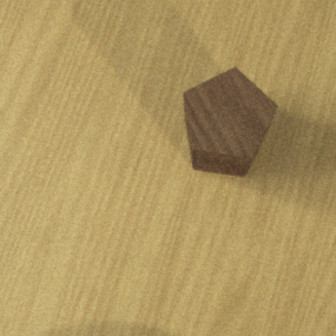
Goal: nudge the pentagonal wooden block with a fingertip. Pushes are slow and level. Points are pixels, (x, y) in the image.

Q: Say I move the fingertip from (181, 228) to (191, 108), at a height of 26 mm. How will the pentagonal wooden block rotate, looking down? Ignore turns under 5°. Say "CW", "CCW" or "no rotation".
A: CW
